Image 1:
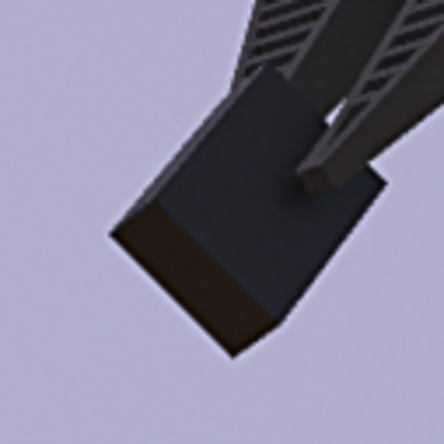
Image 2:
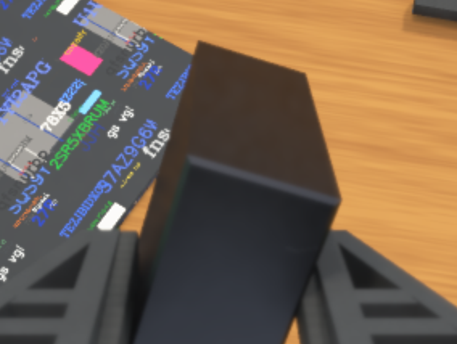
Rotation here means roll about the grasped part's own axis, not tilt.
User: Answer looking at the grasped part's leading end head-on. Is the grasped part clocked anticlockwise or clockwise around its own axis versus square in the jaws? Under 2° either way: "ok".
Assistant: Anticlockwise
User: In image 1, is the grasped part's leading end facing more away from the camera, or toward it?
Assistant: Toward
